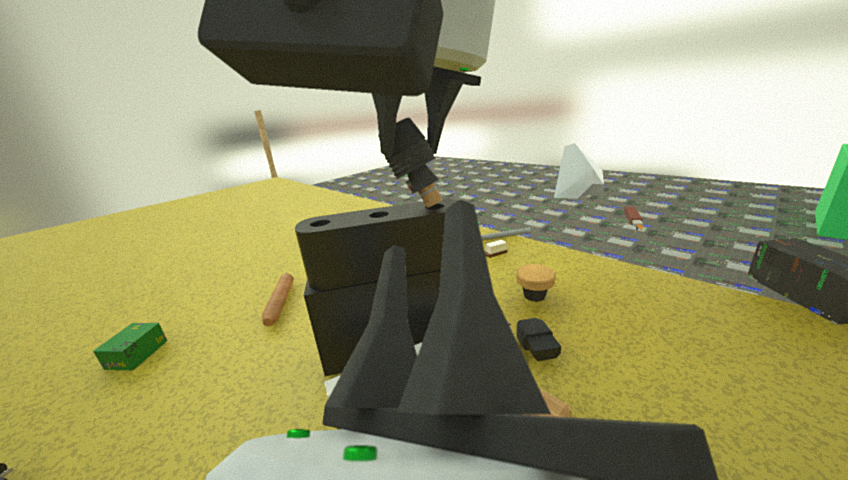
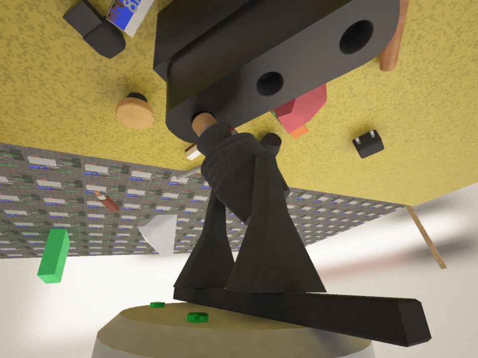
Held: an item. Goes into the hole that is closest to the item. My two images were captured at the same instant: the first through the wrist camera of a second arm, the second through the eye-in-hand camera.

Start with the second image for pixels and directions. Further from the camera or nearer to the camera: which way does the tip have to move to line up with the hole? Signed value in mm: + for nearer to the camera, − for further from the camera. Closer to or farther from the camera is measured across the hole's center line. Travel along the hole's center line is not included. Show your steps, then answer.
The second image: tip at (202, 121), hole at (203, 120)
The first image: tip at (434, 203), hole at (434, 206)
Let g be the gap along the axis, d the offset away from the second image's camera, and s the offset to the right in the second image
s ≈ -0.6 mm
In the second image it looks 0.6 mm out along the axis: 0.7 g + 0.72 d = 0.6
In the first image it looks 1.9 mm out along the axis: 0.95 g + 0.29 d + 0.11 s = 1.9
Solving: g = 2.6 mm, d = -1.7 mm
Answer: -1.7
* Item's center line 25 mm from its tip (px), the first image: (416, 168)
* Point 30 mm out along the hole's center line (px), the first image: (431, 160)
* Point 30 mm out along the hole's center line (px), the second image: (207, 169)
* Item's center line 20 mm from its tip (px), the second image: (223, 149)
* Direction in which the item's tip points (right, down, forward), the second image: [-0.56, -0.74, 0.37]
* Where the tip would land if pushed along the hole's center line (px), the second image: (201, 118)
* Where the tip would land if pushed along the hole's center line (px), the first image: (434, 207)
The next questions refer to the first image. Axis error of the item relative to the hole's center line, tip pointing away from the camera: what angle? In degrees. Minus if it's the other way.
-11
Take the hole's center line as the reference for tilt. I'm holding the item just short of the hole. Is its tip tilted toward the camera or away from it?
Toward the camera.
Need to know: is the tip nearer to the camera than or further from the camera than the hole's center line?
Nearer
